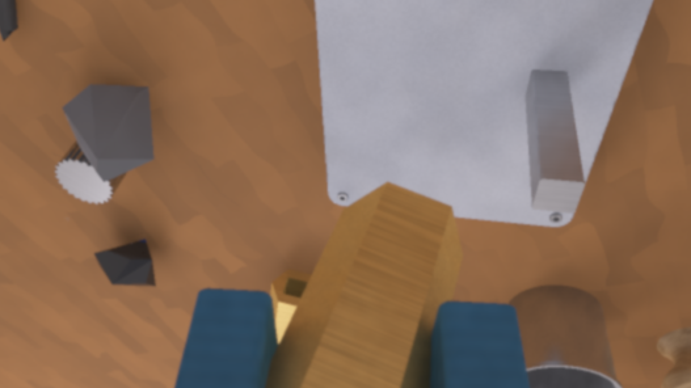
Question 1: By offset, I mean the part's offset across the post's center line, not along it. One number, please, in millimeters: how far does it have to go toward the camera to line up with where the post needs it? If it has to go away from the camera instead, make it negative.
-21.3 mm
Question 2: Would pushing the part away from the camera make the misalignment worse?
No
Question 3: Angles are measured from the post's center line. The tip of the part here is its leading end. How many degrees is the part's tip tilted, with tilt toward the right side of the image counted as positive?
7°
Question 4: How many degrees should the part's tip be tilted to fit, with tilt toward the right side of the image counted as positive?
-7°
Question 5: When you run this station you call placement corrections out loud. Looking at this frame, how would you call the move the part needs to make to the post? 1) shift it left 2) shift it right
2
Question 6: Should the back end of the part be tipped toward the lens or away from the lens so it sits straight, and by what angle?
Away from the lens, 4°
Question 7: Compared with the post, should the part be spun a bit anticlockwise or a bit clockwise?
anticlockwise
